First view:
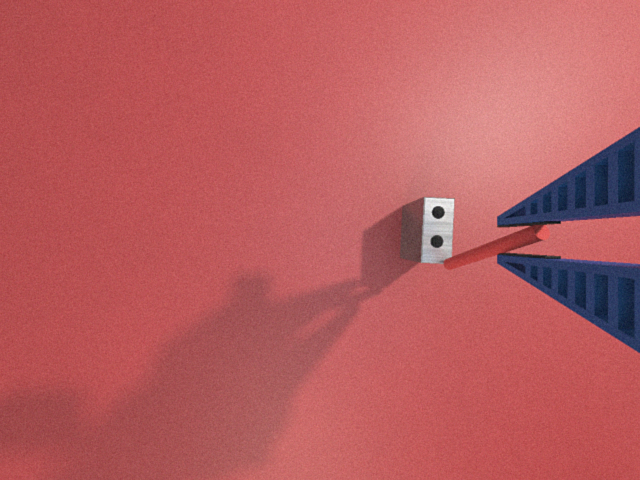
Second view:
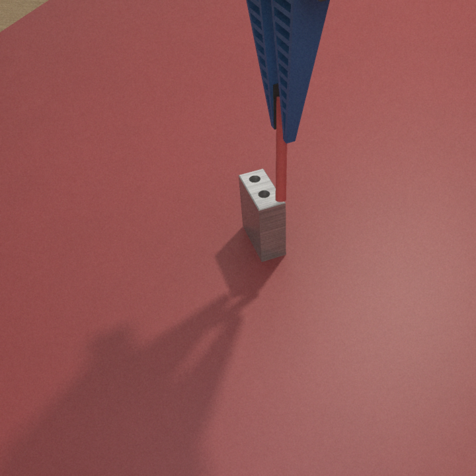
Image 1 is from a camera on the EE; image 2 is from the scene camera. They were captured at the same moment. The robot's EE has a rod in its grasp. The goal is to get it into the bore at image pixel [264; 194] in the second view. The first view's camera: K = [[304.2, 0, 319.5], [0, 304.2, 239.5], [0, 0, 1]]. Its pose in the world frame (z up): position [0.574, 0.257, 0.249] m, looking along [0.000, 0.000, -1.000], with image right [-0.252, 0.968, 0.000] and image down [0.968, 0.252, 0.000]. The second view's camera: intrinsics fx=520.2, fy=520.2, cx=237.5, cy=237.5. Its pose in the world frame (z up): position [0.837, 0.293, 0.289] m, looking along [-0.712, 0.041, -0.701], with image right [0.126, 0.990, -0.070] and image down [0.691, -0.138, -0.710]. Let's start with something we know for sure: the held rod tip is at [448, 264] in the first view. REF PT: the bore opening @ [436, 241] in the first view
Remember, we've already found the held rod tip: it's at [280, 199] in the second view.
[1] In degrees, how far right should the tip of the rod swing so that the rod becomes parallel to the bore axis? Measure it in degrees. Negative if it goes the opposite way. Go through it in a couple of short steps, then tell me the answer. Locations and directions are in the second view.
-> Tip at [280, 199]
50 mm back along its center line: [281, 127]
If it were straight, that would be at [279, 138]
The difference has a component of 2.9 px right
At about 1.59 px/mm, that's 2.9 / 1.59 = 1.8 mm
Its back end leans asin(1.8 / 50) = 2° that way, so its tip points left
So: 2
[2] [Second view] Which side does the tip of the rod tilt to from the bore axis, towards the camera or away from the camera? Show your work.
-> If it were straight, the rod would be seen about 49° from end-on
It's seen about 68° from end-on
Its back end leans 68 - 49 = 19° away from the camera, so its tip points towards the camera
So: towards
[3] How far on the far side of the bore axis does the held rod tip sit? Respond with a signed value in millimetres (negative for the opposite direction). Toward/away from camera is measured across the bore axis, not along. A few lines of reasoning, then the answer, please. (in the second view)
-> The second view: tip at [280, 199], bore at [264, 194]
The first view: tip at [448, 264], bore at [436, 241]
Let g be the gap along the axis, d the offset away from the second view's camera, and s the offset to the right in the second view
s ≈ 11.5 mm
In the second view it looks -4.6 mm out along the axis: 0.77 g + 0.64 d - 0.01 s = -4.6
In the first view it looks 14.3 mm across the axis (down is positive): -0.92 d + 0.38 s = 14.3
Solving: g = 3.1 mm, d = -10.8 mm
So: -10.8
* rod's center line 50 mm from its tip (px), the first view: [507, 243]
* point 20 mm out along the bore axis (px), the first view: [450, 241]
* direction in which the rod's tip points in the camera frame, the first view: [-0.16, 0.27, 0.95]
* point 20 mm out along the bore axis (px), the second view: [263, 171]
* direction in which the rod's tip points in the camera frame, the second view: [0.02, 0.90, 0.45]
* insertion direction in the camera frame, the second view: [0.07, 0.71, 0.70]
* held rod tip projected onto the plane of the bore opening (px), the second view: [280, 203]
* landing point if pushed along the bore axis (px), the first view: [446, 263]
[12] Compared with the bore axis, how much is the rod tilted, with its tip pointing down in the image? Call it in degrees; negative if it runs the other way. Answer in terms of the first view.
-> 17
